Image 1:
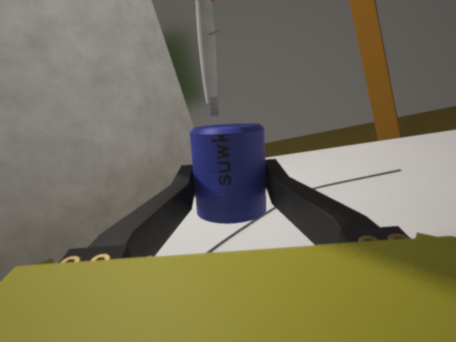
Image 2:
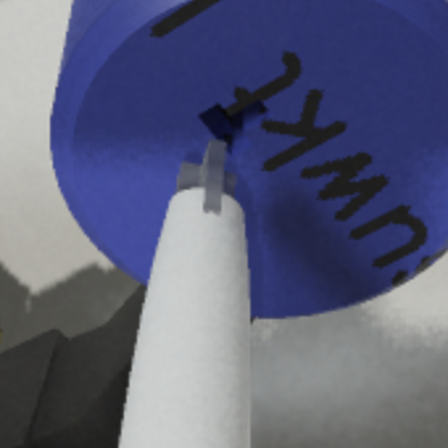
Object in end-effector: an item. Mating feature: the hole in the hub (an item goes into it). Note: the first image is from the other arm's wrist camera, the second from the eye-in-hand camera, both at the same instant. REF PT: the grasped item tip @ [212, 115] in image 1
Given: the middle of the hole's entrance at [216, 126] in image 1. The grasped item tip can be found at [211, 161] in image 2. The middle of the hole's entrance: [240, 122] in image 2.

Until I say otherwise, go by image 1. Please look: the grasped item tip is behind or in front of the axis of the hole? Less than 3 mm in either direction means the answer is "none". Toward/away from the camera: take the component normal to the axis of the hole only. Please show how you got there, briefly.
Image 1: leading end at [212, 115], hole at [216, 126]
Image 2: leading end at [211, 161], hole at [240, 122]
Let g be the gap along the axis, d the offset away from image 1's camera, and s the offset to the right in image 1
s ≈ -1.5 mm
In image 1 it looks 5.2 mm out along the axis: 1.0 g + 0.07 d = 5.2
In image 2 it looks -2.2 mm across the axis (right is positive): 0.75 d + 0.66 s = -2.2
Solving: g = 5.3 mm, d = -1.6 mm
=> none

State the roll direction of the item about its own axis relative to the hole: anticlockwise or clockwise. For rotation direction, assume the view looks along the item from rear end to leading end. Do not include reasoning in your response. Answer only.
Anticlockwise

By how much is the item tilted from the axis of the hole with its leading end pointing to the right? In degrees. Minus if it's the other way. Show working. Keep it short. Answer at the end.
Leading end at [212, 115]
30 mm back along its center line: [207, 49]
If it were straight, that would be at [208, 50]
The difference has a component of 0.7 px to the left
At about 2.16 px/mm, that's 0.7 / 2.16 = 0.3 mm
Its rear end leans asin(0.3 / 30) = 1° that way, so its leading end points to the right
=> 1

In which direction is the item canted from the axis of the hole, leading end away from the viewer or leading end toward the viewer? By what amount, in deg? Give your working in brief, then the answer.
If it were straight, the item would be seen about 88° from end-on
It's seen about 87° from end-on
Its rear end leans 88 - 87 = 1° toward the viewer, so its leading end points away from the viewer
=> Away, 1°
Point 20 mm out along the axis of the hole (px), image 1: [213, 84]
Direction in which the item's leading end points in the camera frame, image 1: [0.07, 0.96, 0.25]
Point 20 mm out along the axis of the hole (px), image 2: [235, 287]
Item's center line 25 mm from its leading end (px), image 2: [190, 393]
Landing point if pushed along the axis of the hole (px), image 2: [213, 121]
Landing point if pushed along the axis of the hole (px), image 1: [213, 126]

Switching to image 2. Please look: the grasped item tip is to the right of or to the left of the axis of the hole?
Left
